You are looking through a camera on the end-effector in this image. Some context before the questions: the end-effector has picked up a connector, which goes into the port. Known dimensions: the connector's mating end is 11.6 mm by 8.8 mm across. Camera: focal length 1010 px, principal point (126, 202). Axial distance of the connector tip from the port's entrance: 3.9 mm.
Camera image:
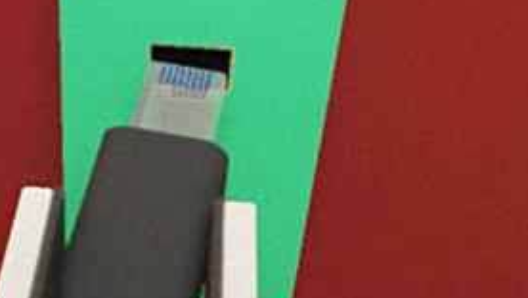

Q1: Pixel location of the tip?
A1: (188, 80)

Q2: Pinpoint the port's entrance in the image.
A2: (190, 67)

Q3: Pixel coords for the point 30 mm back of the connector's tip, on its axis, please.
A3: (142, 246)

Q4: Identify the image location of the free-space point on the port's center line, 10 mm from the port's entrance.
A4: (187, 103)

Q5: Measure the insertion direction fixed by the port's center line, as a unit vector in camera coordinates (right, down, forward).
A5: [0.09, -0.64, 0.76]

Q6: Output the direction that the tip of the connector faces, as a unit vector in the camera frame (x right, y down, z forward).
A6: [0.24, -0.83, 0.51]

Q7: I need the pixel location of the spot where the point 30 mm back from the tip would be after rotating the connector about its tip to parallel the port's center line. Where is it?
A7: (178, 206)

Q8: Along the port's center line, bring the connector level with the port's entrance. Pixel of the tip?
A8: (189, 66)

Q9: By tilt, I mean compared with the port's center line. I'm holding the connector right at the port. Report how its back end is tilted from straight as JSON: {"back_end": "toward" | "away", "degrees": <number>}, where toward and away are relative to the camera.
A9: {"back_end": "away", "degrees": 18.0}

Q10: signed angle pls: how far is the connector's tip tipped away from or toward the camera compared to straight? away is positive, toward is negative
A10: -18.0°

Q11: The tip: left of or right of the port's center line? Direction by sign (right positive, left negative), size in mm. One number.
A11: -0.2
